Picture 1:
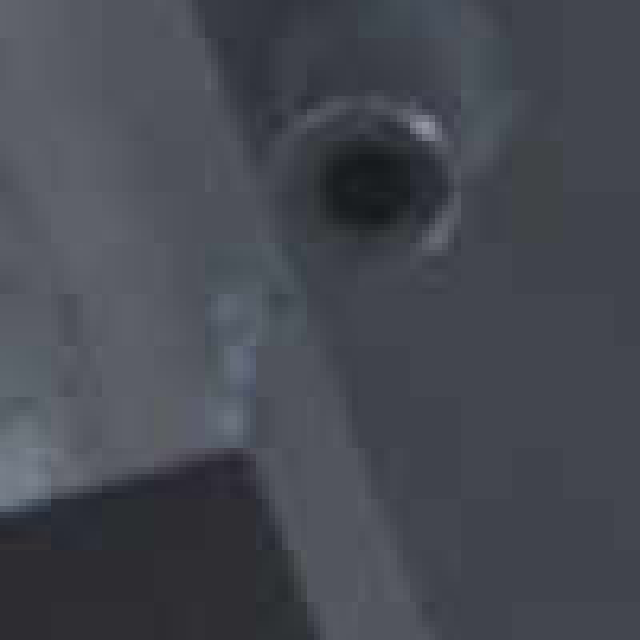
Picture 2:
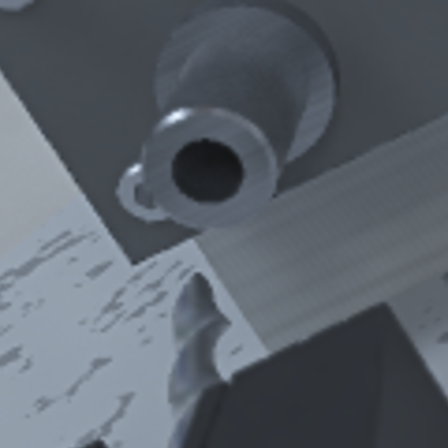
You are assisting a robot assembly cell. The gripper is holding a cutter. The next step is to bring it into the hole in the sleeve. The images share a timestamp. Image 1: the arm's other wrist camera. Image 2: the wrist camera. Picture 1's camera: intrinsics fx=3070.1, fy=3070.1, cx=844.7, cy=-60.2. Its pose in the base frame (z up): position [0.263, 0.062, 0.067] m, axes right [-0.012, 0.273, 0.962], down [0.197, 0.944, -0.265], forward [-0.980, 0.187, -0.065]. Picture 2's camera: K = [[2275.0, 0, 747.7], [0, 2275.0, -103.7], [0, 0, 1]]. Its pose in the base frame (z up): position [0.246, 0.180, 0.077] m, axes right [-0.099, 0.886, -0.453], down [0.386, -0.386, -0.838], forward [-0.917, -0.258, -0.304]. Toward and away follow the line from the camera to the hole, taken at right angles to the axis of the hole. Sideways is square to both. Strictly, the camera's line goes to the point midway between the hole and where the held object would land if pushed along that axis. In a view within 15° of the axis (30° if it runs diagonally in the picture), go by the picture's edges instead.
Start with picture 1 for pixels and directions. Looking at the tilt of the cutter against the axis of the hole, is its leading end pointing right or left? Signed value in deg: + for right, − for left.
-6
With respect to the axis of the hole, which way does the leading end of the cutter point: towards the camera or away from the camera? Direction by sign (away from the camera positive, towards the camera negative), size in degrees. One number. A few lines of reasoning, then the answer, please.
Leading end at (254, 301)
10 mm back along its center line: (233, 435)
If it were straight, that would be at (220, 397)
The difference has a component of 35.2 px away from the camera
At about 19.47 px/mm, that's 35.2 / 19.47 = 1.8 mm
Its back end leans asin(1.8 / 10) = 10° that way, so its leading end points towards the camera
Answer: -10
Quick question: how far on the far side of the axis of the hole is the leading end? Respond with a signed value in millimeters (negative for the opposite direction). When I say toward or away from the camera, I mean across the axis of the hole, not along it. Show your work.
Picture 1: leading end at (254, 301), hole at (364, 188)
Picture 2: leading end at (201, 298), hole at (207, 171)
Let g be the gap along the axis, d the offset away from picture 1's camera, and s the offset to the right in picture 1
s ≈ -3.5 mm
In picture 1 it looks 6.7 mm out along the axis: 0.42 g + 0.91 d + 0.02 s = 6.7
In picture 2 it looks 7.8 mm out along the axis: 0.47 g - 0.26 d - 0.84 s = 7.8
Solving: g = 11.5 mm, d = 2.1 mm
Answer: 2.1
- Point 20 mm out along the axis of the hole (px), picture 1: (311, 364)
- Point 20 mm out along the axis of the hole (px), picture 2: (144, 312)
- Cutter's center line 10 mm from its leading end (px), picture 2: (200, 363)
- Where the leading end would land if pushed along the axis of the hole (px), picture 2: (234, 218)
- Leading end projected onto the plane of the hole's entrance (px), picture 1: (289, 204)
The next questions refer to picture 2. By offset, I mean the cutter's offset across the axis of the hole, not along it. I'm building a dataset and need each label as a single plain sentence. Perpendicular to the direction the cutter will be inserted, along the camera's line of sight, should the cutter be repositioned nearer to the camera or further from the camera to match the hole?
It should be repositioned nearer to the camera.
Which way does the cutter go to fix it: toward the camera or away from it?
Toward the camera, 2.7 mm.
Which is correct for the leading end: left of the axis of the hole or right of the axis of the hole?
Right
